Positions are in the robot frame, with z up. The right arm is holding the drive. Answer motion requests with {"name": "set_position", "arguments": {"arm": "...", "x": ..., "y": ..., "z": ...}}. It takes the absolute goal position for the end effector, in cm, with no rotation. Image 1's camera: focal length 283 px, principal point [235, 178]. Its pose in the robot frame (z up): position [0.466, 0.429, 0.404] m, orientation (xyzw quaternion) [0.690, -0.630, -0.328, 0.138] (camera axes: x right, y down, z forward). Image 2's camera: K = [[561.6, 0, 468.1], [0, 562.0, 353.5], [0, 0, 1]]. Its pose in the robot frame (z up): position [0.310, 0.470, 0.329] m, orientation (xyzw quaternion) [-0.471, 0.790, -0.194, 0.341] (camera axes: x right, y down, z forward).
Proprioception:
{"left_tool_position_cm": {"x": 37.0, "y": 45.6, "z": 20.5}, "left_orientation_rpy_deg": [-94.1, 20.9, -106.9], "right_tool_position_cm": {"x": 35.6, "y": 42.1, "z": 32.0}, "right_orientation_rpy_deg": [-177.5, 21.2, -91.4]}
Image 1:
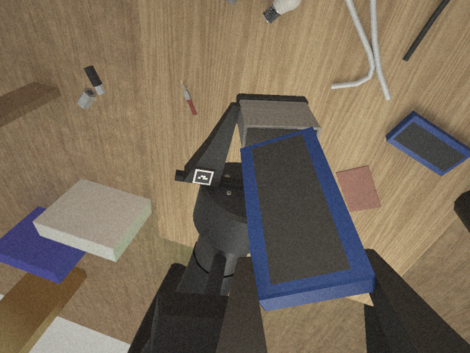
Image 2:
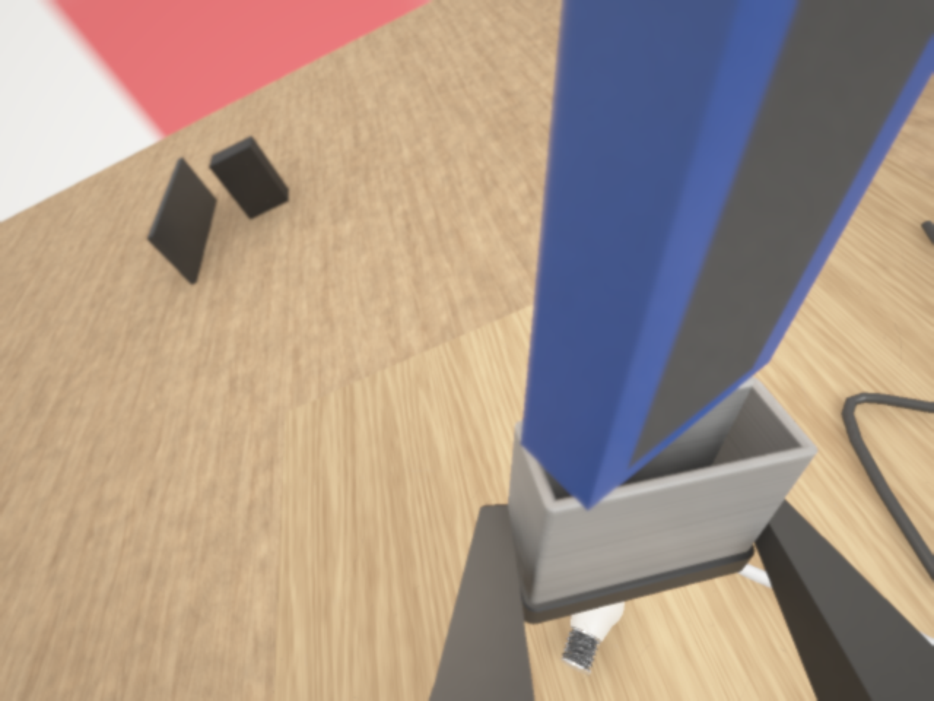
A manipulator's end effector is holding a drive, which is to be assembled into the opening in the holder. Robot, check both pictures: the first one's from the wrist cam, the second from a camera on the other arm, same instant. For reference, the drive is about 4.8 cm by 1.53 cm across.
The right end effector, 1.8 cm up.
{"name": "set_position", "arguments": {"arm": "right", "x": 35.6, "y": 42.1, "z": 33.8}}
